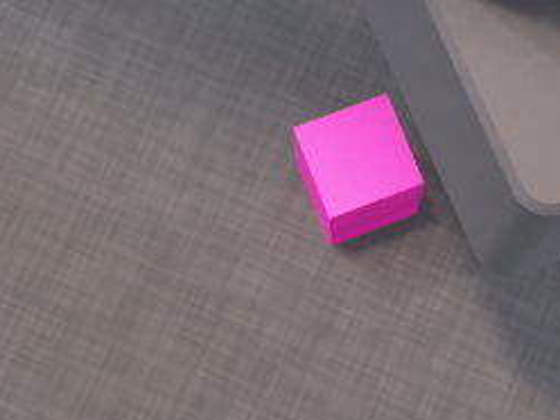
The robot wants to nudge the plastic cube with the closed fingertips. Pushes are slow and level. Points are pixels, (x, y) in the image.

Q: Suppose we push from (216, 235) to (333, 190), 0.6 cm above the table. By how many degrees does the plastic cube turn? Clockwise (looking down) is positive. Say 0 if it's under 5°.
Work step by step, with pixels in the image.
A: In the image, it goes mostly right.
The center of mass is at (357, 172). Projected to the push's height, it's at (357, 182).
The push's line passes through the center of mass.
Pushing right, through the center of mass, slides it with almost no turn.
Answer: 0
